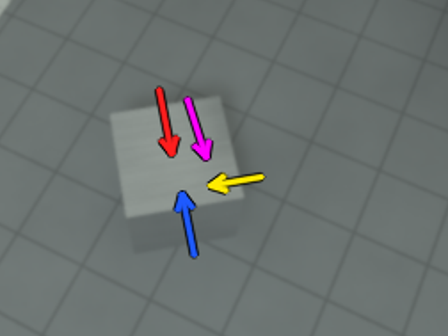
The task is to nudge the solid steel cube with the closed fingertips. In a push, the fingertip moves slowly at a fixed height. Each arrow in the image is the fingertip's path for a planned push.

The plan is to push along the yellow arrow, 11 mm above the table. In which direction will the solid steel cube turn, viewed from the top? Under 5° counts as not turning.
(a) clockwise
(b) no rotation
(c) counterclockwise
b
